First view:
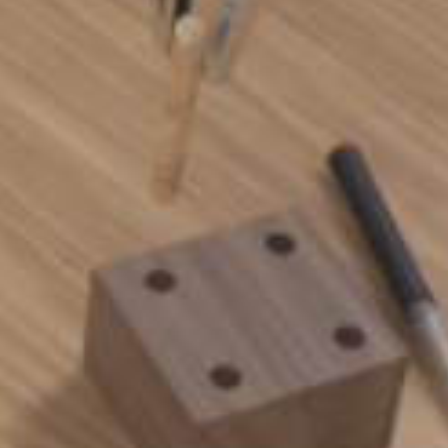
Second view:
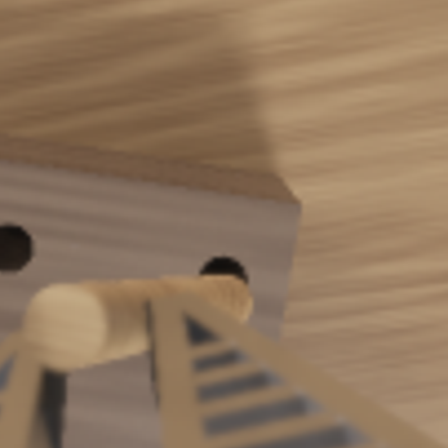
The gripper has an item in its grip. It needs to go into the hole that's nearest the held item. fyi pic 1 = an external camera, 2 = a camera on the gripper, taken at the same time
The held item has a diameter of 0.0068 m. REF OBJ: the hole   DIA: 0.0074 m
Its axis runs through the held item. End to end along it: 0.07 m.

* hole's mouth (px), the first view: x=160, y=281
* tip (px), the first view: x=163, y=192
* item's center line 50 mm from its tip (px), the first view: x=182, y=80
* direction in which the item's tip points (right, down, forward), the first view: [-0.02, 0.52, 0.86]
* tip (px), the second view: x=225, y=302
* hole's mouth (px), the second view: x=222, y=280
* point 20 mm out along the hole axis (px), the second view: x=232, y=311
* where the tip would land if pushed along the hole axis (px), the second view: x=210, y=254
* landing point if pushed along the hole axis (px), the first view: x=150, y=292
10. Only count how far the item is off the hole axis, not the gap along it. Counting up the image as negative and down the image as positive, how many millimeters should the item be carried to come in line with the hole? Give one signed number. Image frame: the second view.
+4.0 mm
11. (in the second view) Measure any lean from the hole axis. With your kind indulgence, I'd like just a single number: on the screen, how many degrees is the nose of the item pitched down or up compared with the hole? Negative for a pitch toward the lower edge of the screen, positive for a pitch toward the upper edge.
-10°
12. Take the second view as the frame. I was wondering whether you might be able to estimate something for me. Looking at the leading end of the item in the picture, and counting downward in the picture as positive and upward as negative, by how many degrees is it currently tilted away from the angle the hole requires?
+10°
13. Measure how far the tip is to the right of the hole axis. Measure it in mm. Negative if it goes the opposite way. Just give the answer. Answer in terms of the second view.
-1.8
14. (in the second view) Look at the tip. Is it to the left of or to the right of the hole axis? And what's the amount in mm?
left, 1.8 mm
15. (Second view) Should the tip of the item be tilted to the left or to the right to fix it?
The tip should be tilted to the left.
